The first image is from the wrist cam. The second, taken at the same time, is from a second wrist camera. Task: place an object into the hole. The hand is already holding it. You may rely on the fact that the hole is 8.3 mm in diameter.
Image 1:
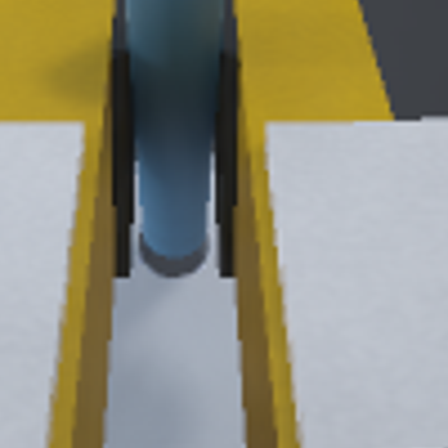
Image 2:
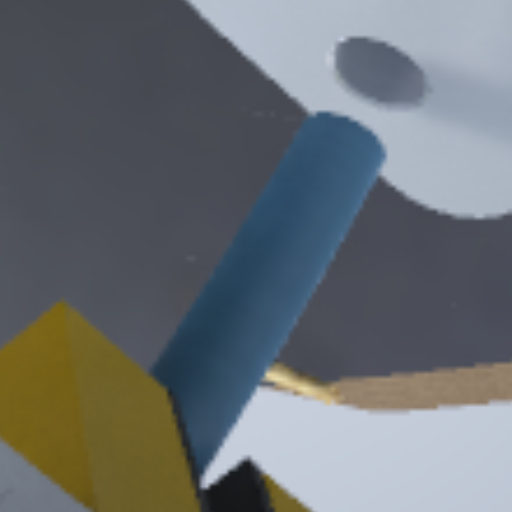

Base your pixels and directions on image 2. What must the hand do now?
It's lined up and straight, so push it straight in.
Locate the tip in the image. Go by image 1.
[174, 227]
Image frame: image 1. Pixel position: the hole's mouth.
[174, 242]
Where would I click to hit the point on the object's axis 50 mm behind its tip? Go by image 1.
[174, 37]
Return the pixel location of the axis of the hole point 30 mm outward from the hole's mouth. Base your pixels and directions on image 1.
[174, 156]
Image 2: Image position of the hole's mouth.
[377, 75]
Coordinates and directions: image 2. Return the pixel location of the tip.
[343, 142]
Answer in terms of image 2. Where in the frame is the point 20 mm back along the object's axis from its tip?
[222, 350]
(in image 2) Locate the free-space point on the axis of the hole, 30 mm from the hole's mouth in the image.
[201, 381]
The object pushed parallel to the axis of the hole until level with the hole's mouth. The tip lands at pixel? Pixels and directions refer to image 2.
[380, 74]
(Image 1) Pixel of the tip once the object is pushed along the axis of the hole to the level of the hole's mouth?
[174, 244]
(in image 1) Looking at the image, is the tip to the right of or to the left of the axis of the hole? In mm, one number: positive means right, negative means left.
0.0
